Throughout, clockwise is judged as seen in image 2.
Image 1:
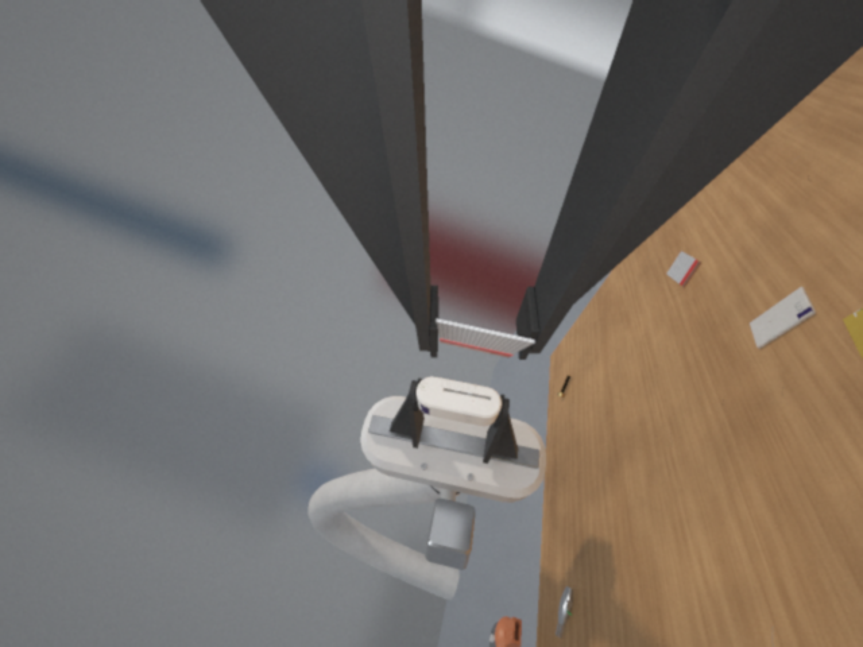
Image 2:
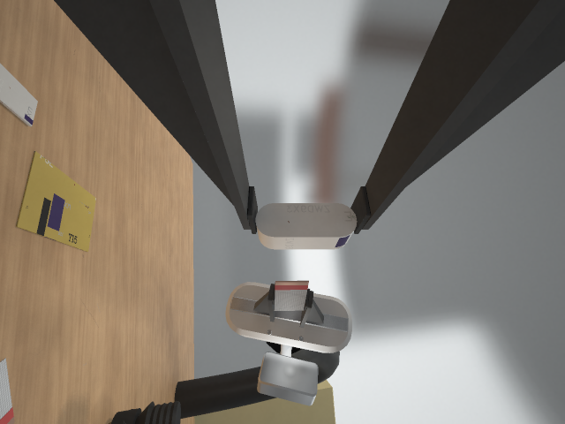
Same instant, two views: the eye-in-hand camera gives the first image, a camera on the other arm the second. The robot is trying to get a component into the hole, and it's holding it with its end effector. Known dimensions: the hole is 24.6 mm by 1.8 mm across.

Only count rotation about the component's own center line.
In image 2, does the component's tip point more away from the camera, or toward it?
toward
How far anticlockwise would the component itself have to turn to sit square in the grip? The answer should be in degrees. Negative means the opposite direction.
-12
